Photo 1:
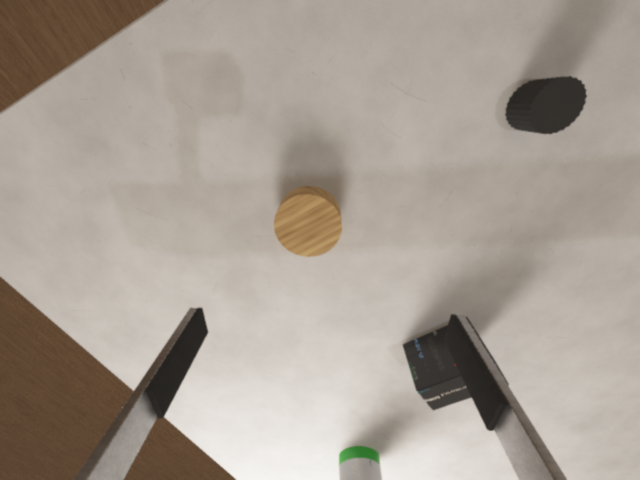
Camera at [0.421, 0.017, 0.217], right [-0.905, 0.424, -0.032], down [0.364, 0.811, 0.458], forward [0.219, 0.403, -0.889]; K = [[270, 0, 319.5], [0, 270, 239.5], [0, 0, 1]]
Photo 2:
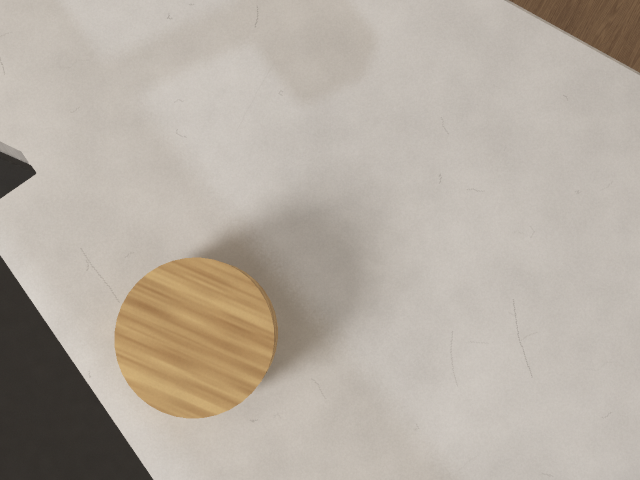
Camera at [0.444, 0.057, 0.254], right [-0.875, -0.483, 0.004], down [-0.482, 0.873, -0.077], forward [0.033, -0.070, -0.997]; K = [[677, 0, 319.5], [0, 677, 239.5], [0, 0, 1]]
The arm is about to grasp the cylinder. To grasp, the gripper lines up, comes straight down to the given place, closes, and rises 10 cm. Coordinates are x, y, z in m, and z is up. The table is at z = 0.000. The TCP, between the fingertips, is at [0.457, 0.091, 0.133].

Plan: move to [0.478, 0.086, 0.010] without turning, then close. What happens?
It's held firmly, and lifts cleanly.

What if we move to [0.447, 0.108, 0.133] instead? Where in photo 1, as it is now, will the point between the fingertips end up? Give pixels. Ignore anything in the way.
[362, 343]

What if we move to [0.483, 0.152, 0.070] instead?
[328, 328]
